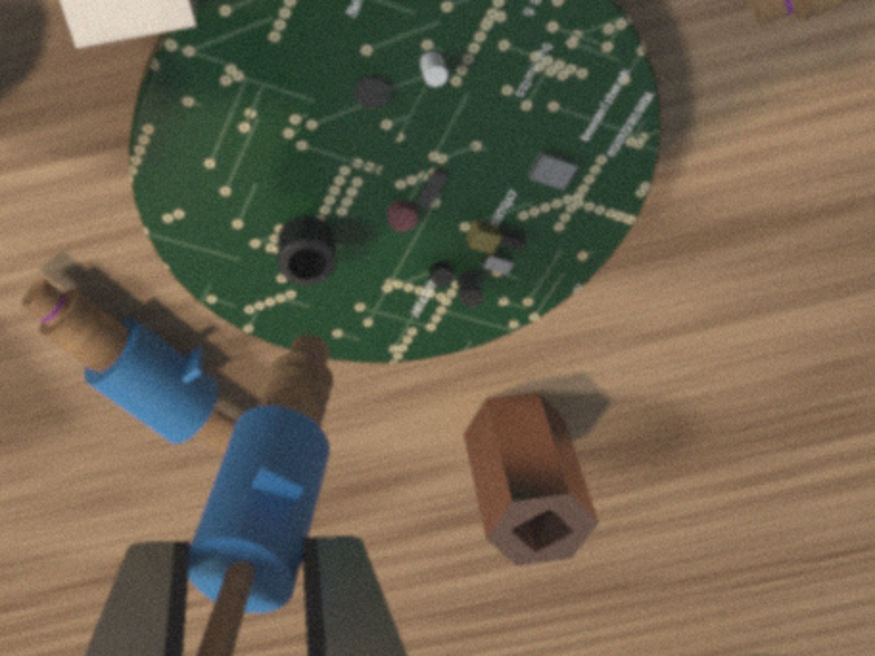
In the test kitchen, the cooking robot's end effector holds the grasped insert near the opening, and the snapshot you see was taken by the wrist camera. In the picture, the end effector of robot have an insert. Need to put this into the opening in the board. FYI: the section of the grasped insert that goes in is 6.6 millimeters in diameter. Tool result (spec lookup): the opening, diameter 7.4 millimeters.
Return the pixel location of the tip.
(311, 348)

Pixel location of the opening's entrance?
(307, 264)

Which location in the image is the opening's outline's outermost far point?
(308, 279)

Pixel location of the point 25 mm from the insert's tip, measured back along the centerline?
(274, 465)

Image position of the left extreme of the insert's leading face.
(292, 346)

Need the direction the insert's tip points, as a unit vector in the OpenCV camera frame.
[0.20, -0.47, 0.86]

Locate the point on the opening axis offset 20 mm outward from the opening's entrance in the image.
(312, 341)

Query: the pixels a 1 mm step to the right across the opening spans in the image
5.4

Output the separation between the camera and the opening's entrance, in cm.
19.8 cm

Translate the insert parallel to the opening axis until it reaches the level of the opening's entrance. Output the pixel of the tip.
(306, 279)

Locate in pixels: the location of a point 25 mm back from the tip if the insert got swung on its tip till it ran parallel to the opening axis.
(318, 467)

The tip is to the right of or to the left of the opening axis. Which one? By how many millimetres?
0.3 mm left

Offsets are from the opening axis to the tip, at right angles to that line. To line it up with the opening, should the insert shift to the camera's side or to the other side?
the camera's side

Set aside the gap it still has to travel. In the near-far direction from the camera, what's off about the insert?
It's too far from the camera.

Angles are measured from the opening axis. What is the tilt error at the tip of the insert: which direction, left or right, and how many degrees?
Right, 15°

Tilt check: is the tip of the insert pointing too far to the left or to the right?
right

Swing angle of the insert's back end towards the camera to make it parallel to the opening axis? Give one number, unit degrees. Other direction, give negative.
-1

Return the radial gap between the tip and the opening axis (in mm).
3.6
